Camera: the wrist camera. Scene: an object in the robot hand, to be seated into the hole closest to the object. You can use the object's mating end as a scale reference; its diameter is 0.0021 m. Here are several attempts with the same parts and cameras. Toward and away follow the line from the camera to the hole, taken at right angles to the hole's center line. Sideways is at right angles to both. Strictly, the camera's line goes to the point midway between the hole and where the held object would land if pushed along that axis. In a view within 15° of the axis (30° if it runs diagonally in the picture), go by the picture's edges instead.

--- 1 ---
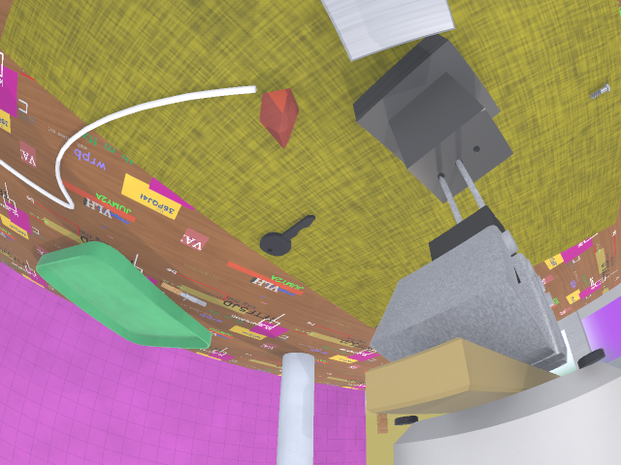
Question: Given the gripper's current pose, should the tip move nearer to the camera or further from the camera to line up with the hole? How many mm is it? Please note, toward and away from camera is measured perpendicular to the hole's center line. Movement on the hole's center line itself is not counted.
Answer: 0.2 mm further
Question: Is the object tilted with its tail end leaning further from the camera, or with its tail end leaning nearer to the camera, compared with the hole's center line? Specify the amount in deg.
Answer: 0 degrees
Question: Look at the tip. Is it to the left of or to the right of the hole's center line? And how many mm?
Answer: 0.3 mm left
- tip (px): [440, 176]
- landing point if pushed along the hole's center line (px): [440, 175]

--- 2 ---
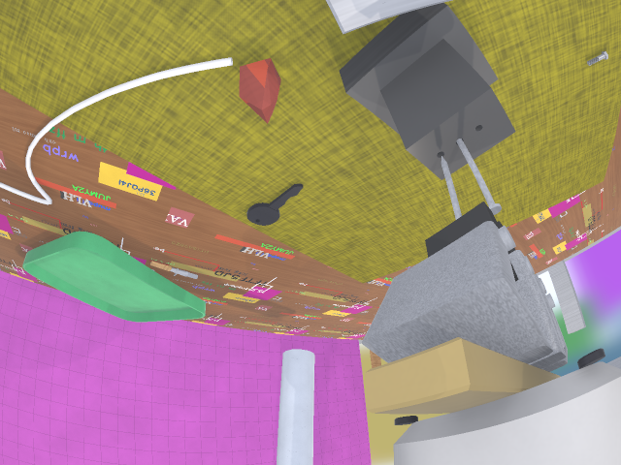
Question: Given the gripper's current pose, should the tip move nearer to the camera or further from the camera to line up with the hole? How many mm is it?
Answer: 0.9 mm further
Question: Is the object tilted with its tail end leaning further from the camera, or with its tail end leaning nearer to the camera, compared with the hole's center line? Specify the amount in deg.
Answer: 2 degrees further
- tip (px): [441, 156]
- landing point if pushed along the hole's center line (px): [440, 153]

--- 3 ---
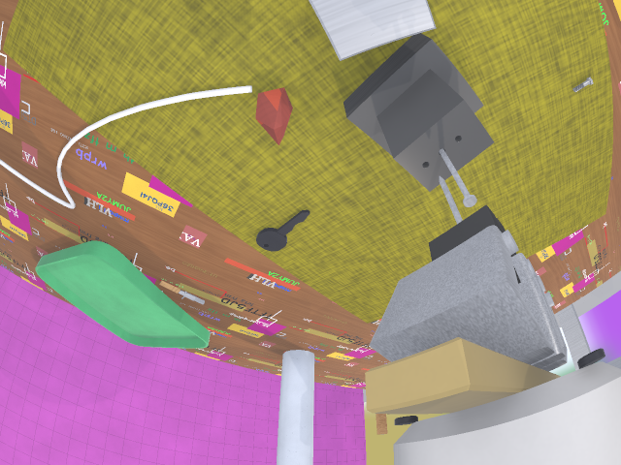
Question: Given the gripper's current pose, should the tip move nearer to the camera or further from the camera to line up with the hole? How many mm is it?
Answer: 0.6 mm further
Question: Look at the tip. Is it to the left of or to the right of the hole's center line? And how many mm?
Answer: 2.7 mm right
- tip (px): [439, 176]
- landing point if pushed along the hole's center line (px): [431, 160]

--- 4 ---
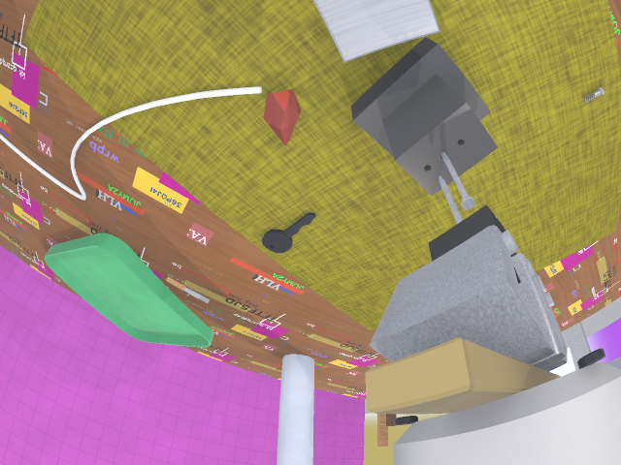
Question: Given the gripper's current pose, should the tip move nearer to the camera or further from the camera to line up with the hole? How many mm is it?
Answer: 0.9 mm further
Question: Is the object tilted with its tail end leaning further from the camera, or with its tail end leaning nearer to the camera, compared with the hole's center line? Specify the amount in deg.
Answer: 4 degrees further
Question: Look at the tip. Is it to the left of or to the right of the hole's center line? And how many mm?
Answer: 3.0 mm right
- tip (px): [439, 175]
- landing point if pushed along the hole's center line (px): [433, 163]

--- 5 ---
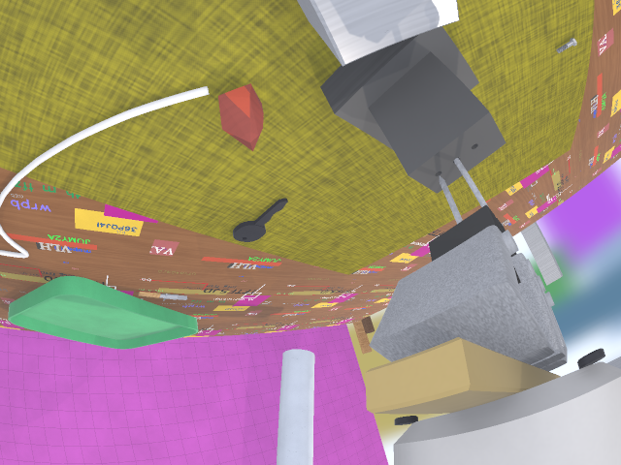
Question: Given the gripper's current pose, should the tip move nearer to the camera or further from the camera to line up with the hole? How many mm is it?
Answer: 1.3 mm nearer
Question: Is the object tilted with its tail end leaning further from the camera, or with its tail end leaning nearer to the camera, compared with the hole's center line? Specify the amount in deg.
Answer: 21 degrees nearer
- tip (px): [439, 176]
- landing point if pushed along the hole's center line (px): [439, 175]
